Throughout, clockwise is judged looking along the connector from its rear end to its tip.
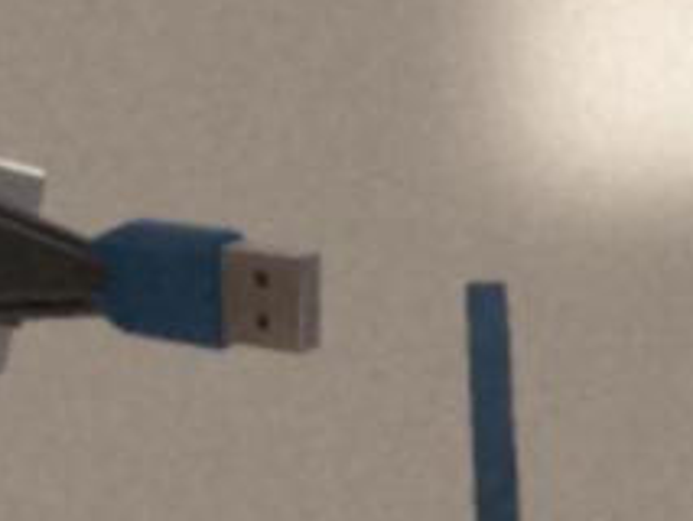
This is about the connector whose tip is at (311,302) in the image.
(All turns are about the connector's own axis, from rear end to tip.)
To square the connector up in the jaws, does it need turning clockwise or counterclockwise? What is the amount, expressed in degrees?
Counterclockwise, 19 degrees
